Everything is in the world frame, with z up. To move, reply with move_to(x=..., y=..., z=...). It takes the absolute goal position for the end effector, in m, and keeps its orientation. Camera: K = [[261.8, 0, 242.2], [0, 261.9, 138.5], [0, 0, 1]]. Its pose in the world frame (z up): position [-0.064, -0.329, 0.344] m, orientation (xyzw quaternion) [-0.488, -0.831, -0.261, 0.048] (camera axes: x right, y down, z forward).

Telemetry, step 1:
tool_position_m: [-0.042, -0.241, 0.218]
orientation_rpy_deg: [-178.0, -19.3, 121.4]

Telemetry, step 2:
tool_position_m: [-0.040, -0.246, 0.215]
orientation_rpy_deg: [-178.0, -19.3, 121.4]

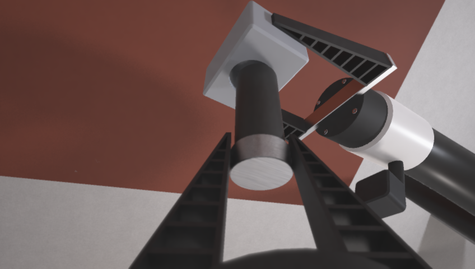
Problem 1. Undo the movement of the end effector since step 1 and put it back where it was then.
move_to(x=-0.042, y=-0.241, z=0.218)

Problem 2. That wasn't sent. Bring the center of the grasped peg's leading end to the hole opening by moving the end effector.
move_to(x=-0.038, y=-0.248, z=0.210)
